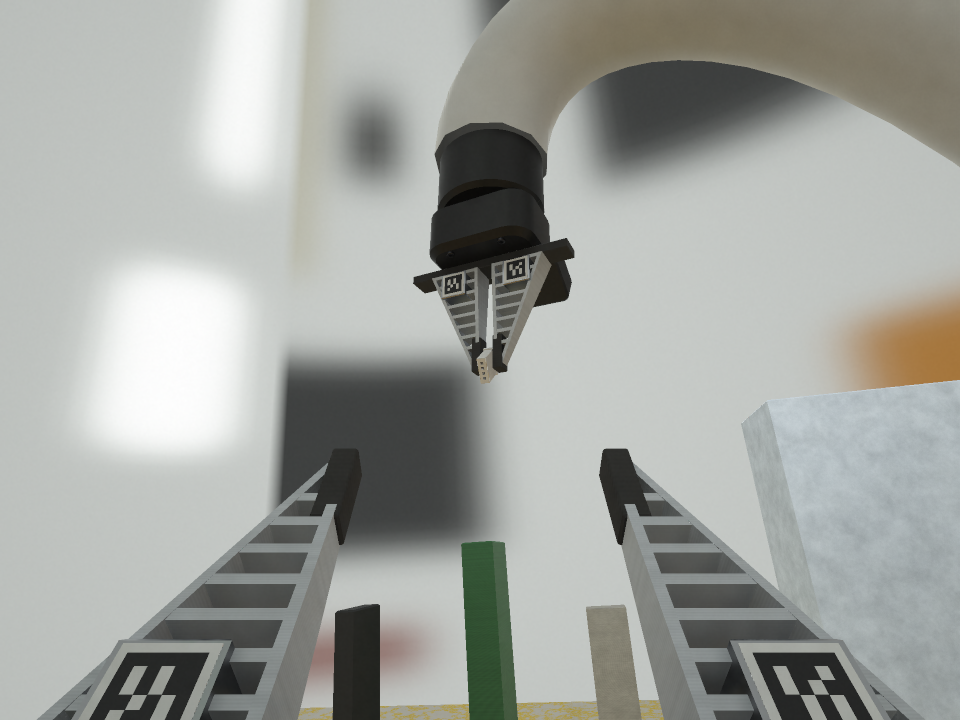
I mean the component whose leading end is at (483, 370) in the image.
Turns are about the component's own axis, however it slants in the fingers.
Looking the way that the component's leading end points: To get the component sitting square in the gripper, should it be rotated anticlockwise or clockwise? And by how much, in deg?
clockwise, 6 degrees
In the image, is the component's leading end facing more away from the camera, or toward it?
toward
